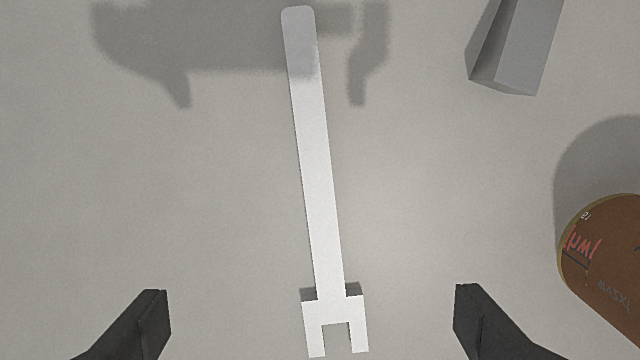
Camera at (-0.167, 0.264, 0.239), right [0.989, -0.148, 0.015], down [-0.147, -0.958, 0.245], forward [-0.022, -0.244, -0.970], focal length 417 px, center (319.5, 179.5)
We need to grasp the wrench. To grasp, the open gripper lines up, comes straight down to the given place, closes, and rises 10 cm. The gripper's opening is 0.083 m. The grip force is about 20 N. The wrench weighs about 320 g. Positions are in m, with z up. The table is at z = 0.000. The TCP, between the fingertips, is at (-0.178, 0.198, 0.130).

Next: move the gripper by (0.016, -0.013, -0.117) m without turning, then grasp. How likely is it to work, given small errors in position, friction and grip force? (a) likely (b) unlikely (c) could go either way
b

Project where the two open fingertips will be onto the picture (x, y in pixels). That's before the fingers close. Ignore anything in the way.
(271, 214) and (416, 212)

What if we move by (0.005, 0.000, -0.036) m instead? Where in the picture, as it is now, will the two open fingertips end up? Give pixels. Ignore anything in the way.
(213, 257) and (434, 253)
